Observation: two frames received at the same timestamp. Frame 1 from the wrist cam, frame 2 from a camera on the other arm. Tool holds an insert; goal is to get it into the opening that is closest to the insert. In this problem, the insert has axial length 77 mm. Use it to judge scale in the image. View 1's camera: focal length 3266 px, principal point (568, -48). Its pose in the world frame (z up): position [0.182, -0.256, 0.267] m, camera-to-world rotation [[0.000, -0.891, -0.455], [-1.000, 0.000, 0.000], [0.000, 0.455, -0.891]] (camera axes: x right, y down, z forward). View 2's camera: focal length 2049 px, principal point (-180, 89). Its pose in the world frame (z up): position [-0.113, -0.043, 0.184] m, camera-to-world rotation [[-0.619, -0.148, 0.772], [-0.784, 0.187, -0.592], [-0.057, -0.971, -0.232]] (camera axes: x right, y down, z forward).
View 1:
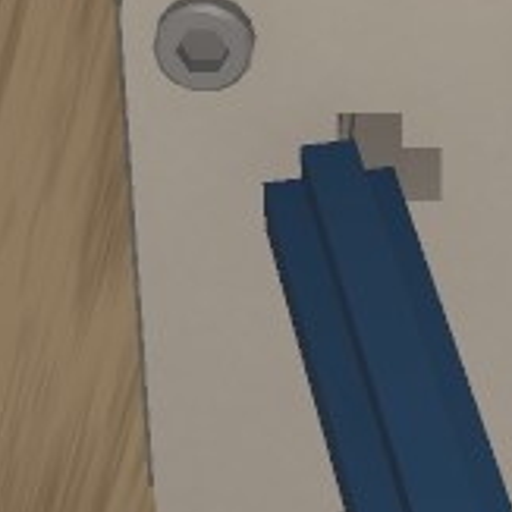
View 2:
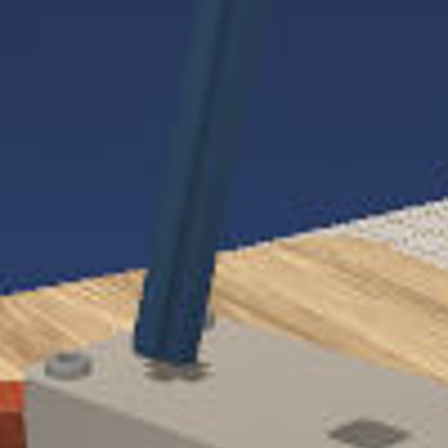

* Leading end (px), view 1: (328, 193)
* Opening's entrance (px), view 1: (371, 174)
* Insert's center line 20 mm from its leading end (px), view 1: (385, 374)
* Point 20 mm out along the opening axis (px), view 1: (354, 340)
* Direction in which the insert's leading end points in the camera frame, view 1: [-0.24, -0.50, 0.84]
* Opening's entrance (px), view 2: (177, 370)
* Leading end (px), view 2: (162, 356)
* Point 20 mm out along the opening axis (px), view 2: (175, 232)
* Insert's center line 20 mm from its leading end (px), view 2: (190, 215)
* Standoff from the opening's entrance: 3 mm
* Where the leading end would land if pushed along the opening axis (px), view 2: (163, 375)
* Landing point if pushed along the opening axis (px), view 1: (330, 172)
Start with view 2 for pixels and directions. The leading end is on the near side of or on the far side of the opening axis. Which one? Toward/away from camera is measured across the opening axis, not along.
Near side
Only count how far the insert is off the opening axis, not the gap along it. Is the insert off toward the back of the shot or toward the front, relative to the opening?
Toward the front
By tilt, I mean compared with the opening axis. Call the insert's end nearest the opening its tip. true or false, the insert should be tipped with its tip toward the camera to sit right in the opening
false
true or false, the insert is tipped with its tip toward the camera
true
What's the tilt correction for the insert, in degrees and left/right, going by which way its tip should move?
12° right
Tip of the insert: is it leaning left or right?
Left.
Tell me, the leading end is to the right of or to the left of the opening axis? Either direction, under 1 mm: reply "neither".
Left
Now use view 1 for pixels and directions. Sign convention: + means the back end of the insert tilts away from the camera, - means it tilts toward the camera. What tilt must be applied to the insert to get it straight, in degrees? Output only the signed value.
-2
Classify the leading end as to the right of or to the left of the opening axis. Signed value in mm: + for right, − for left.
-3
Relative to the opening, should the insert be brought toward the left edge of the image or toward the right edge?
It should be brought toward the right edge.
